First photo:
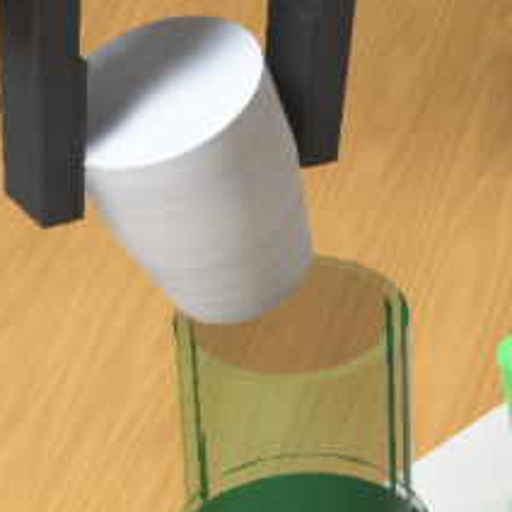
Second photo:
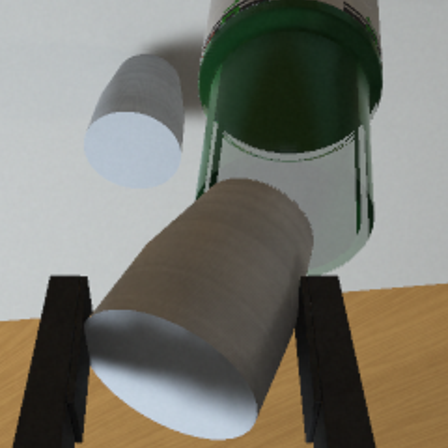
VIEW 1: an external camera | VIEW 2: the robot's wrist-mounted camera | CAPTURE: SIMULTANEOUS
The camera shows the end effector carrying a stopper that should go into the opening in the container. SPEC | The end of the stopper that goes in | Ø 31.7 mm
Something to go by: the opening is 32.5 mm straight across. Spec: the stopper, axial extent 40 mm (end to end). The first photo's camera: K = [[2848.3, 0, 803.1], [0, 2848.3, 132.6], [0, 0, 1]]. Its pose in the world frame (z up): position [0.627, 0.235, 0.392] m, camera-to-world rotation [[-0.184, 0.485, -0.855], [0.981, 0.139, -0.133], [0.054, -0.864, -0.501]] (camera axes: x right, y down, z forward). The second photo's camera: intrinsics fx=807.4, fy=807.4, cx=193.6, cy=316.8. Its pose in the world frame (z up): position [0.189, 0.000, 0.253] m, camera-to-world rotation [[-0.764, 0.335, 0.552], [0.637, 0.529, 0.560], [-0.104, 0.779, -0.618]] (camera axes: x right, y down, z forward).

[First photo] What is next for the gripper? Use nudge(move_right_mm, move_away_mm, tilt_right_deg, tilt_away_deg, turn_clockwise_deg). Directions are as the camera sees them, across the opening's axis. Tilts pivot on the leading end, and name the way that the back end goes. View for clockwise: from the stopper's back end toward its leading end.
nudge(7.5, -2.6, 17, 10, 0)
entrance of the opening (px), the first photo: (291,316)
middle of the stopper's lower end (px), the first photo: (242,268)
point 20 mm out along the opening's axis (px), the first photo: (287,211)
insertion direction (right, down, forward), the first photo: [-0.05, 0.86, 0.50]
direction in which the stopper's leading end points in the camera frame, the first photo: [0.20, 0.71, 0.67]
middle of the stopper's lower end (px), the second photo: (256,226)
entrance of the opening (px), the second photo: (282,220)
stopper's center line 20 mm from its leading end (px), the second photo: (214,297)
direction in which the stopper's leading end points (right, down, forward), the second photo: [0.43, -0.72, 0.55]
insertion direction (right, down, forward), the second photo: [0.10, -0.78, 0.62]
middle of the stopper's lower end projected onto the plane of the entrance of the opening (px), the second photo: (258,198)
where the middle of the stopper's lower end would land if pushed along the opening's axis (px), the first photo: (244,310)
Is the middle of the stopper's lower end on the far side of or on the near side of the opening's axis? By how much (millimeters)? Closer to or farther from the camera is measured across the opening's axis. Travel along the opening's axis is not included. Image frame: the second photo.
6 mm to the near side
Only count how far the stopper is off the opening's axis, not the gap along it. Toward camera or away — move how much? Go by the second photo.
6 mm away from the camera.
